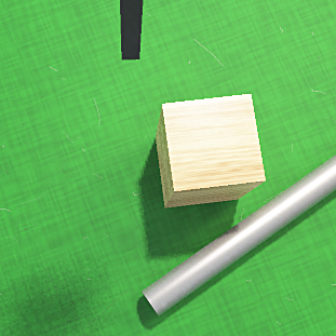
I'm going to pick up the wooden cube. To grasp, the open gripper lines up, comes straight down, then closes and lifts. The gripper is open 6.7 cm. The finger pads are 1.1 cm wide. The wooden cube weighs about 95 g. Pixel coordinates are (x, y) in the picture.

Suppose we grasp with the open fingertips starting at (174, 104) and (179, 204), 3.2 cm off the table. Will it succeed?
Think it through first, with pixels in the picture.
Way in: clear.
The fingers overlap it by 2.2 cm from their tips.
Width at the pads: 5.4 cm
Once gripped, the pads press on it head-on.
Weight: about 95 g
Center of mass: (203, 156), 1.9 cm horizontally from the middle of where it's gripped
The pads can hold that.
Answer: Yes
